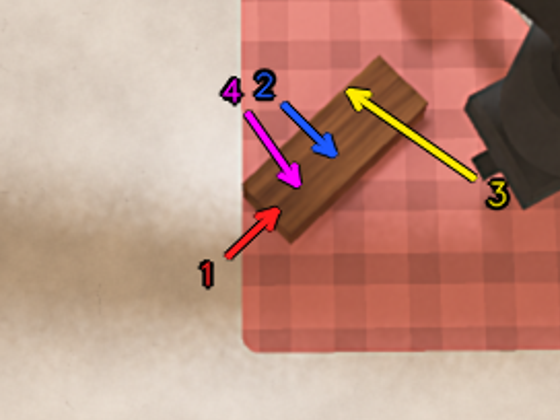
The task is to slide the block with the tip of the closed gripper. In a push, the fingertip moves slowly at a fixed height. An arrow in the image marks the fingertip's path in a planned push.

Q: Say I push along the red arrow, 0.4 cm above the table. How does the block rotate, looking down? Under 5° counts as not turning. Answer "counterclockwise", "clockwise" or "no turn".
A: no turn
